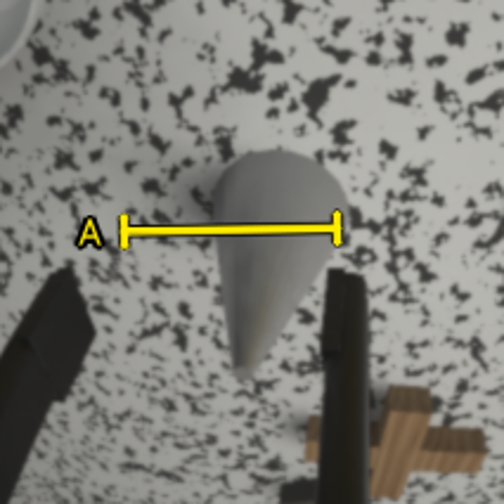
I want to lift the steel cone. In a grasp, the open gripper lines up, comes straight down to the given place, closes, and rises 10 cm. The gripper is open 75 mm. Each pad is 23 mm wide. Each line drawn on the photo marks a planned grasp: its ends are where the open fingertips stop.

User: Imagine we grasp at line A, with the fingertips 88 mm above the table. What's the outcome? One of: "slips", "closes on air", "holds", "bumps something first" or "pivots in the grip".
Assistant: closes on air
